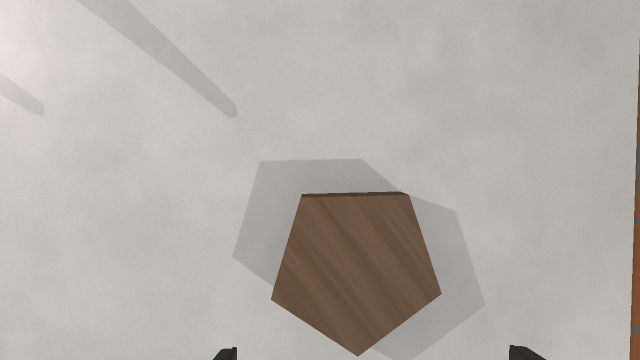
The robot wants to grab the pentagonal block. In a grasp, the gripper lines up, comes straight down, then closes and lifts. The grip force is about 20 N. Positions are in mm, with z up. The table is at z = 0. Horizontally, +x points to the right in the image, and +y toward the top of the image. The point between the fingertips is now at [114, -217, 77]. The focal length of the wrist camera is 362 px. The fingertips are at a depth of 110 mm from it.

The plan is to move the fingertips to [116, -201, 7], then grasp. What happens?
It's held firmly, and lifts cleanly.

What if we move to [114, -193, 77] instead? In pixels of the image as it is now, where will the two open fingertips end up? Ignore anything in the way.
[235, 276] and [511, 275]

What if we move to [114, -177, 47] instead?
[251, 206] and [468, 207]
